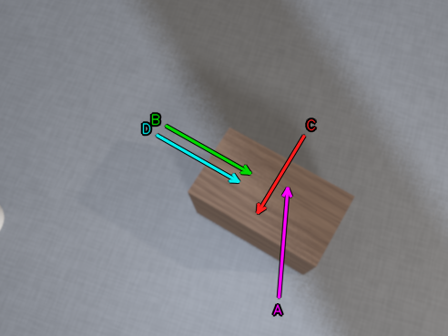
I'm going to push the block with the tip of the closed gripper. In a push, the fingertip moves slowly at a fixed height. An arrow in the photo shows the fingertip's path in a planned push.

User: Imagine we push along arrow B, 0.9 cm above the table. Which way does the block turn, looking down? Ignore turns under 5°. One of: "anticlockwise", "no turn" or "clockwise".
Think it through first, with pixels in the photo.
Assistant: The push goes from [166, 126] to [249, 173].
In the photo, it goes mostly right.
The center of mass is at [268, 205]. Projected to the push's height, it's at [267, 210].
The push's line passes above the center of mass.
Pushing right, above the center of mass, turns it clockwise.
Answer: clockwise
